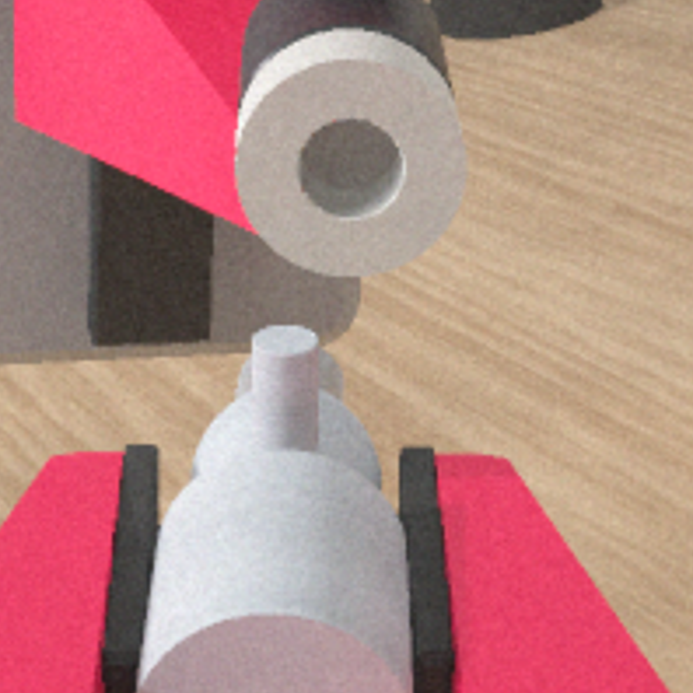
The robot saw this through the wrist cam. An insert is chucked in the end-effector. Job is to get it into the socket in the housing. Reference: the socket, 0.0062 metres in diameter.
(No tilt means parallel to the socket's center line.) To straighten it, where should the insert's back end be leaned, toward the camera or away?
It should be leaned toward the camera.

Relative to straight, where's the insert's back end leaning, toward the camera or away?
It's leaning away from the camera.

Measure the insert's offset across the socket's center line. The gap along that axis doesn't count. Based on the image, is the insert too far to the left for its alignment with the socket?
Yes

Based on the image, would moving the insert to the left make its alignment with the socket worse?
Yes

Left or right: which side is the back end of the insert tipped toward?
Left

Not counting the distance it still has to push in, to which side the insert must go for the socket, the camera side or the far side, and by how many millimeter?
To the camera side, 8 mm.
